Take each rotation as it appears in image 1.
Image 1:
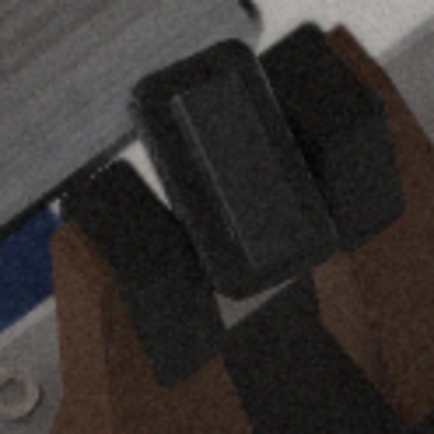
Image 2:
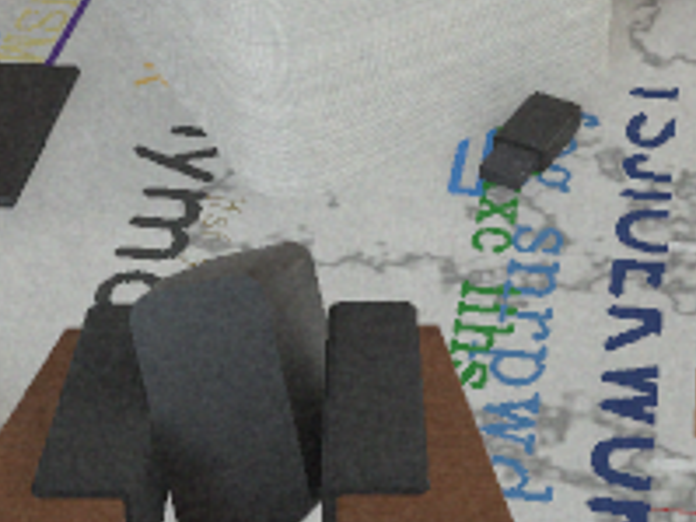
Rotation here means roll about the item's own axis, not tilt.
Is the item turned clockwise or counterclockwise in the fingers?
clockwise
